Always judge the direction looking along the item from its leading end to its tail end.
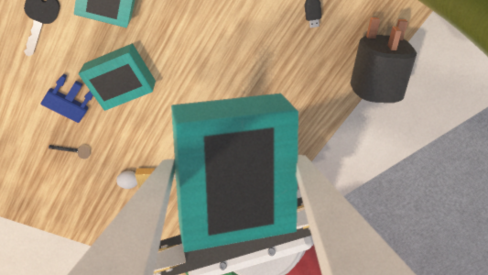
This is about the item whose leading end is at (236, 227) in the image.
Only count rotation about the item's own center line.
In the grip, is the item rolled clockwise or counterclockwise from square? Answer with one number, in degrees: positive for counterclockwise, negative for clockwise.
-12.2
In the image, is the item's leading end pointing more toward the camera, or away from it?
Away
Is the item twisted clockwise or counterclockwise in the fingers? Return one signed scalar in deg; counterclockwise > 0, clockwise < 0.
-12.2
